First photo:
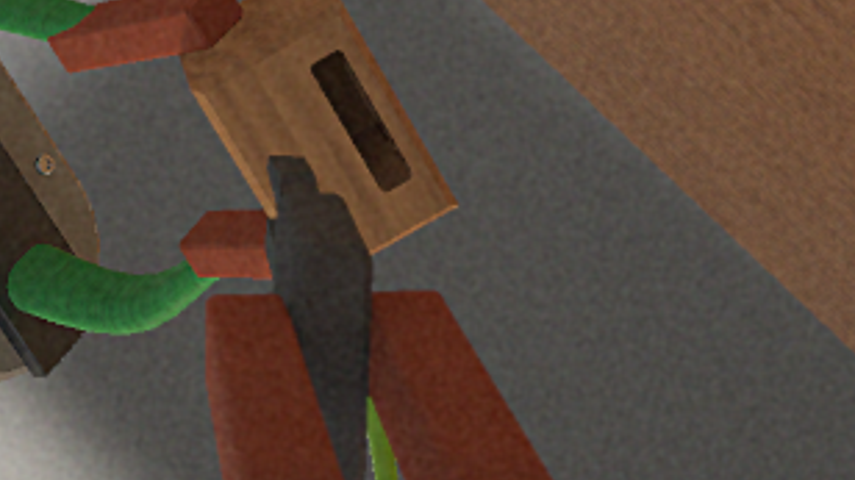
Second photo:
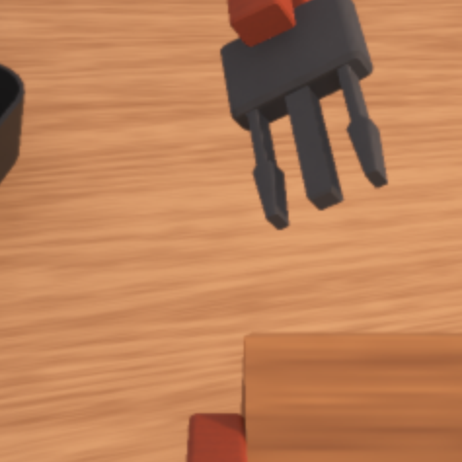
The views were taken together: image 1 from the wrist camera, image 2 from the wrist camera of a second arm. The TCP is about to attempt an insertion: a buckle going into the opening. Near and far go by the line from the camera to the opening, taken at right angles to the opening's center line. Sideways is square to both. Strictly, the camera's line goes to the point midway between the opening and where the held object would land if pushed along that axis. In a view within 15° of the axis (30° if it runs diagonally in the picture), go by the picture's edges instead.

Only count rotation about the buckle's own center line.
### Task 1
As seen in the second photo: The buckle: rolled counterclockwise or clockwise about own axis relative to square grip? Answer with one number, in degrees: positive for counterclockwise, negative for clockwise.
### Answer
1

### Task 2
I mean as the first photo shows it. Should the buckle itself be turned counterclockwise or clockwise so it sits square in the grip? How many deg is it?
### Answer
counterclockwise, 1°
